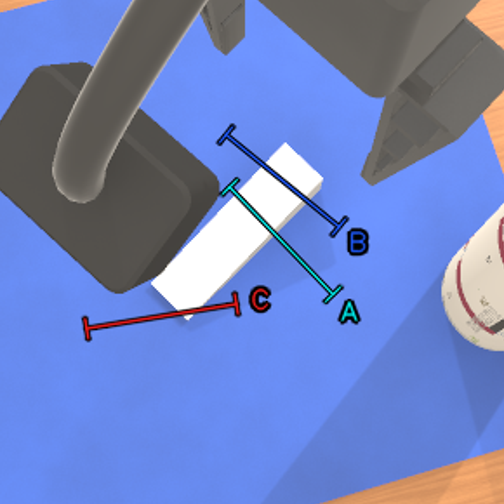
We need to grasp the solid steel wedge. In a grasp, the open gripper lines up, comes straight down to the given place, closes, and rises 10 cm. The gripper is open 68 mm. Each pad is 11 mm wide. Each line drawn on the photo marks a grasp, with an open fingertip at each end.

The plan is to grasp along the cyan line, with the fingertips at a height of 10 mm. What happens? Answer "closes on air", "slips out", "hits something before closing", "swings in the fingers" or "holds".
holds
